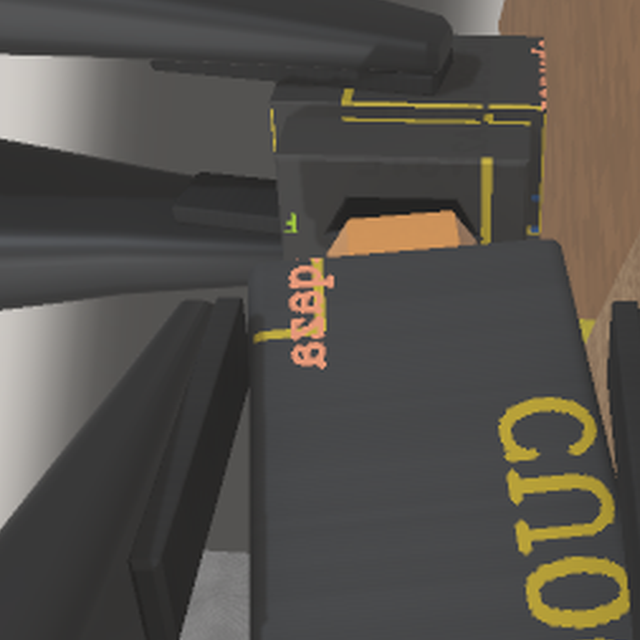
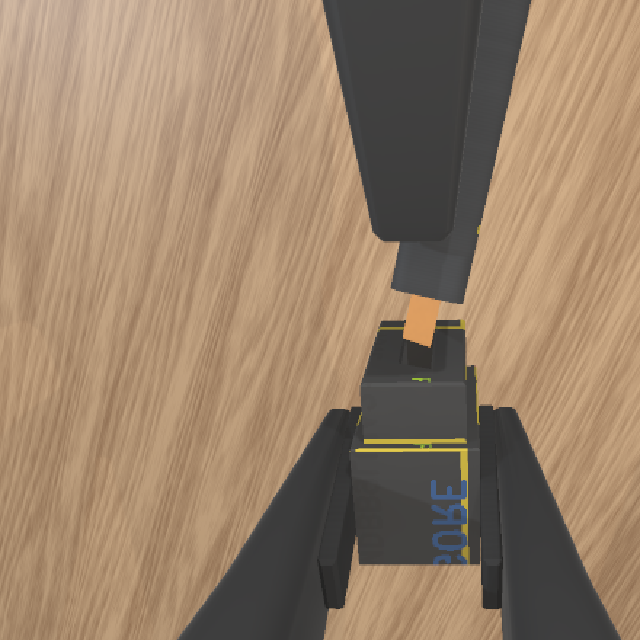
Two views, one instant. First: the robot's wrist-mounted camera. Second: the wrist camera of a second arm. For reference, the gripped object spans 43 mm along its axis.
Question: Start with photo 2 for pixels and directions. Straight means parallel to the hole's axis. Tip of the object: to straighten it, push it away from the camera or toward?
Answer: Away
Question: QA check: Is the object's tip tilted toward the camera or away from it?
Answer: The tip is tilted 8° toward the camera.
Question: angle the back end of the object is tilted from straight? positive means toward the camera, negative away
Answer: -8°
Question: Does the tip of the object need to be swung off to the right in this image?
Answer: Yes.
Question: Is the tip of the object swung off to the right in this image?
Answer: No.
